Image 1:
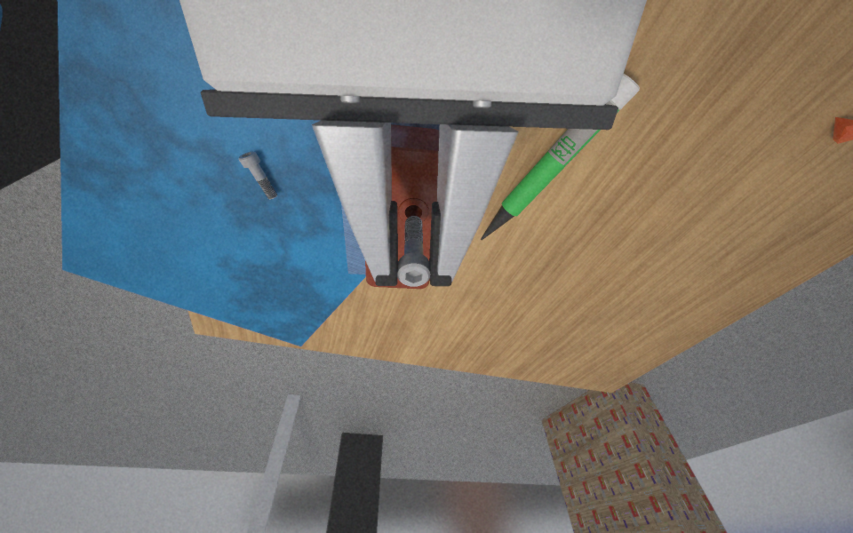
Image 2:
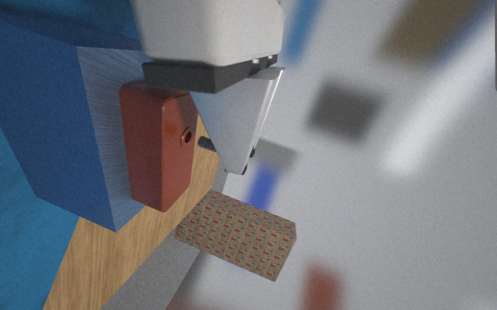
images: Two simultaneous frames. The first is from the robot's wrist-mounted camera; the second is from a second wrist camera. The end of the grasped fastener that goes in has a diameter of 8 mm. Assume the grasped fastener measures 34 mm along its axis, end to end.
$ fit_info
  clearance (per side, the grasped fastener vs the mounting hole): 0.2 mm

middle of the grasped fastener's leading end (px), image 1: (413, 222)
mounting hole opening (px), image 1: (413, 212)
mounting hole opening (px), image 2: (188, 137)
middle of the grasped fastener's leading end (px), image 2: (200, 140)
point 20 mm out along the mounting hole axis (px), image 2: (215, 147)
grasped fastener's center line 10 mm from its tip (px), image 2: (213, 145)
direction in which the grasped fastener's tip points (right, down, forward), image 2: [-0.93, -0.34, 0.10]
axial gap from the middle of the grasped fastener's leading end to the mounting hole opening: 9.0 mm
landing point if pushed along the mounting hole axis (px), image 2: (188, 136)
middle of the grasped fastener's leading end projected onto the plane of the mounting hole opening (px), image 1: (413, 211)
